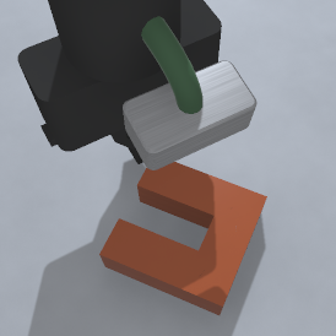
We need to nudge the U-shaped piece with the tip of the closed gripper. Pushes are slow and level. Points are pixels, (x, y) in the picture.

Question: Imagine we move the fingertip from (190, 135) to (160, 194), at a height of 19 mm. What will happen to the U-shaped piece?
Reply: It slides, and turns counterclockwise by about 25° (seen from above).
